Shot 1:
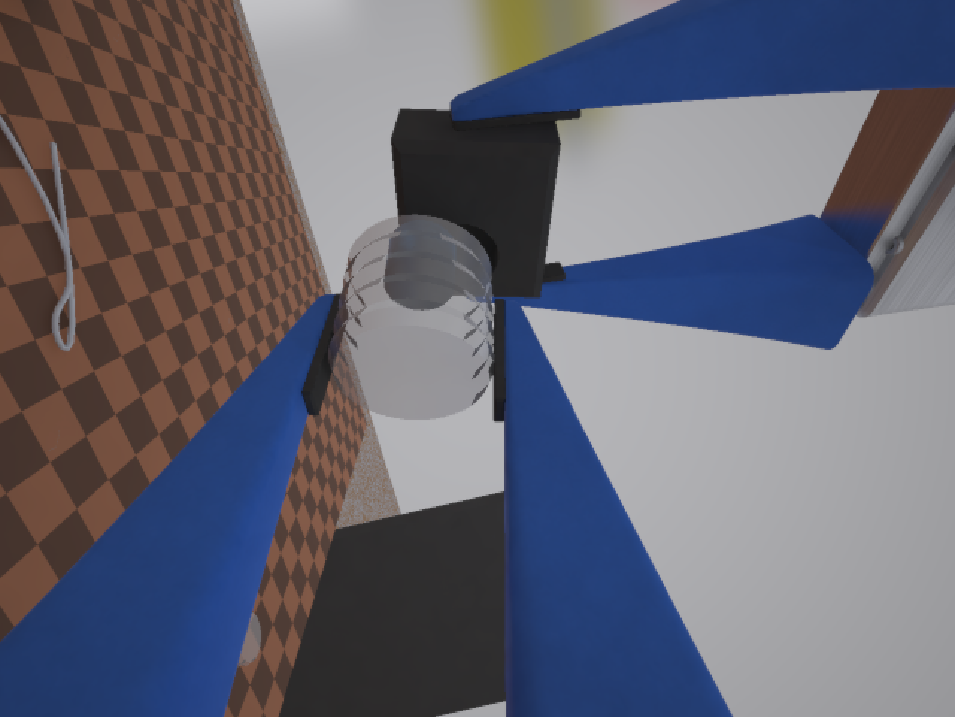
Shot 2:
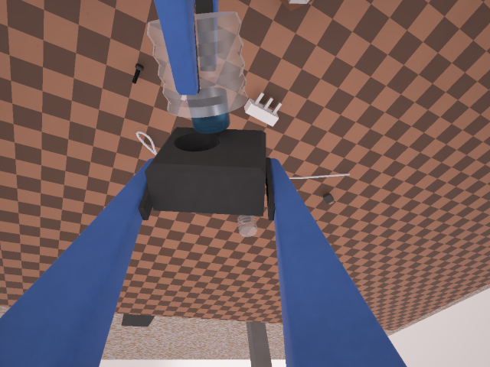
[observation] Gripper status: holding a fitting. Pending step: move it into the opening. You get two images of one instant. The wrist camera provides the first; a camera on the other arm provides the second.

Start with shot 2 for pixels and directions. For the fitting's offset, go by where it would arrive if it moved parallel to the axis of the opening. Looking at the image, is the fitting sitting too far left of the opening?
No

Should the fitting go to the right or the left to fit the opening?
It should go to the left.

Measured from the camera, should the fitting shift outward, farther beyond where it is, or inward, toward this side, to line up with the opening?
Inward

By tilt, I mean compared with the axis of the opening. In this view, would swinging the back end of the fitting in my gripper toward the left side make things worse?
Yes

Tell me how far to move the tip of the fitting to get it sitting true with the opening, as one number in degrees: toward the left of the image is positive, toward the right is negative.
6°

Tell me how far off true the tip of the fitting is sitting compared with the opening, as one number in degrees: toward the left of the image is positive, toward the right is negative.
-6°
